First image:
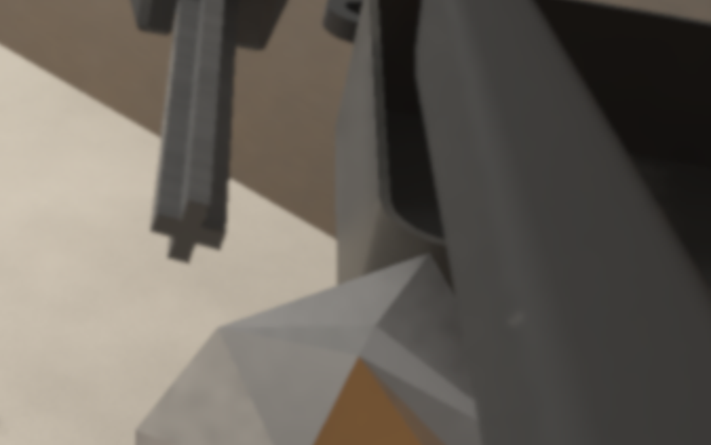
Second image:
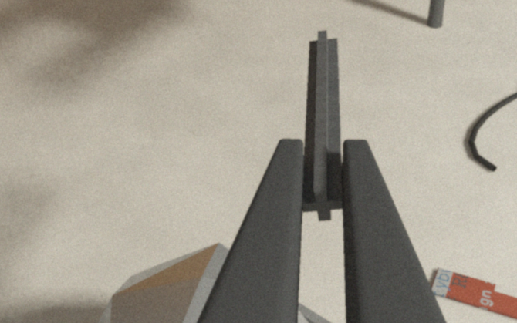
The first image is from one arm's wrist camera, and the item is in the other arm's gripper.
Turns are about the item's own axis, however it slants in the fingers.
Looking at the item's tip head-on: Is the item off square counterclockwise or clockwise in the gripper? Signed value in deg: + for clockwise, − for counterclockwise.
7

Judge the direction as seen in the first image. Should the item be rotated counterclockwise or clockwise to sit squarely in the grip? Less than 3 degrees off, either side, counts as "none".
Counterclockwise

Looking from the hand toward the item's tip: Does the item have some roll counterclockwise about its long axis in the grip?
Yes

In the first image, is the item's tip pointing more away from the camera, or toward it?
Toward

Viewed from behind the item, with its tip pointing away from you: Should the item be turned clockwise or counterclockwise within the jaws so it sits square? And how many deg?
Clockwise, 7 degrees
